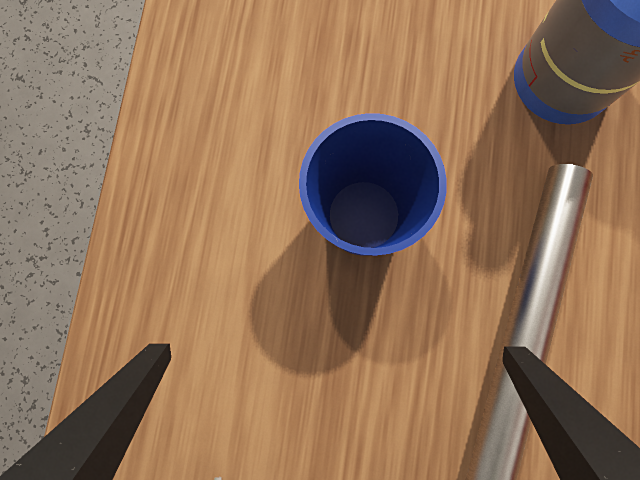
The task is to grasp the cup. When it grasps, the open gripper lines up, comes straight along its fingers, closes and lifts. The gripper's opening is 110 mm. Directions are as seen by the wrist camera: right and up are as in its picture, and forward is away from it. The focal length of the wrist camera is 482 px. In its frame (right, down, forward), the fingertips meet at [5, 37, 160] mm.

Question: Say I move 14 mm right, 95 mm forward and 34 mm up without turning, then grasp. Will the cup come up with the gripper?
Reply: No.

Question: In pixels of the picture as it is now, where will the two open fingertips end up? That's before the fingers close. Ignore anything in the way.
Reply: [252, 245] and [461, 245]

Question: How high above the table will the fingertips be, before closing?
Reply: 44 mm

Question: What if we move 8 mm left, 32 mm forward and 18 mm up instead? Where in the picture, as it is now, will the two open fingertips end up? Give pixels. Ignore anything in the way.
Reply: [175, 287] and [452, 288]

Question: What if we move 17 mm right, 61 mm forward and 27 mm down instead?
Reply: [248, 378] and [490, 380]

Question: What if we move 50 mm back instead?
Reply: [104, 399] and [587, 404]

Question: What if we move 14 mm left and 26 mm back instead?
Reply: [94, 370] and [489, 373]

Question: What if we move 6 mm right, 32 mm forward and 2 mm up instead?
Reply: [210, 327] and [488, 329]

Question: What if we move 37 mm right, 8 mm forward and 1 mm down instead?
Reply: [282, 346] and [601, 349]

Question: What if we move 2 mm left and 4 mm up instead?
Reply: [164, 336] and [496, 339]
